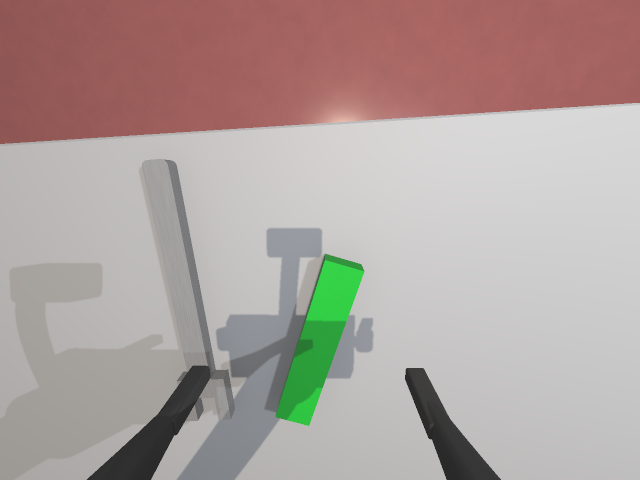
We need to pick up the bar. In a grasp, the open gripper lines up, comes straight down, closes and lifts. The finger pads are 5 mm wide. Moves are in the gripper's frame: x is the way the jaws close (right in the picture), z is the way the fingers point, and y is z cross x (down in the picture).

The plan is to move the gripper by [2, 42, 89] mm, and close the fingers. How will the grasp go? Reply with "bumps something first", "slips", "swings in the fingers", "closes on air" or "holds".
holds

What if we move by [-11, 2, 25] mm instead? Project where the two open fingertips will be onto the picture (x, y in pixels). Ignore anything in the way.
[210, 345] and [374, 346]

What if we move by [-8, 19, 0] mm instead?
[200, 400] and [388, 402]

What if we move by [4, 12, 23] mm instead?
[235, 361] and [399, 363]

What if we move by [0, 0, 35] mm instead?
[233, 333] and [388, 334]
